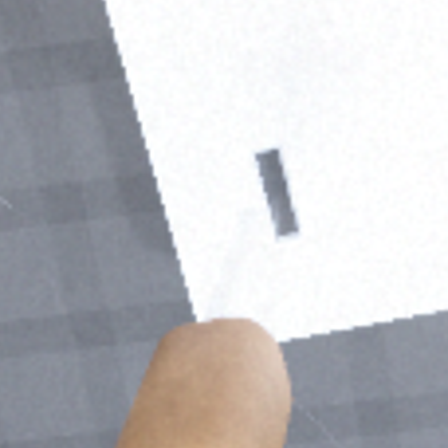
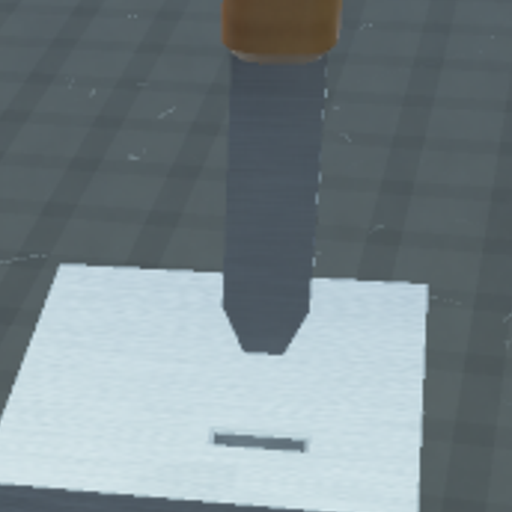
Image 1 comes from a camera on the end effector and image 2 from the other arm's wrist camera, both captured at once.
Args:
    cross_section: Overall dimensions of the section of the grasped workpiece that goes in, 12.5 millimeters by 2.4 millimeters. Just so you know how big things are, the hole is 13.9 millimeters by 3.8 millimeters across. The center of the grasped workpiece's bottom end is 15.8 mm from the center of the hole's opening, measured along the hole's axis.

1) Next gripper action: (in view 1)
It's lined up and straight, so slide it straight in.
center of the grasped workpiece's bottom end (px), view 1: (266,230)
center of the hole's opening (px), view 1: (276,195)
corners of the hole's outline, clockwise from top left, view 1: (253,155), (277,150), (299,234), (275,239)
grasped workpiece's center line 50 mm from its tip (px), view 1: (222,382)
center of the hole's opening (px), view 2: (259,438)
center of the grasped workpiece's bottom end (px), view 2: (263,352)
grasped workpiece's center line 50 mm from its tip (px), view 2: (280,29)
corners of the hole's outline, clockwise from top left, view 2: (215,428), (306,435), (304,449), (212,442)
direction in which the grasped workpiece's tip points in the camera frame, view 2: [0.08, 0.80, 0.59]
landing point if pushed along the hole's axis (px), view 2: (259,438)
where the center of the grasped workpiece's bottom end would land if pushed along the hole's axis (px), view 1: (276,195)
